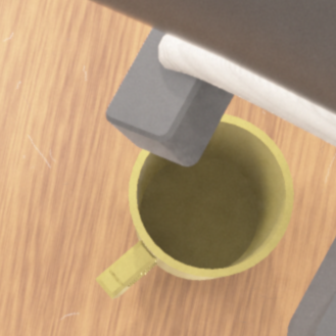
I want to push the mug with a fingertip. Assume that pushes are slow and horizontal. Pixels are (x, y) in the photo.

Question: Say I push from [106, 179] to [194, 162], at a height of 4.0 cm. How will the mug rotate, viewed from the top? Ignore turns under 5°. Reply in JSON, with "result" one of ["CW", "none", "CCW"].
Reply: {"result": "CW"}
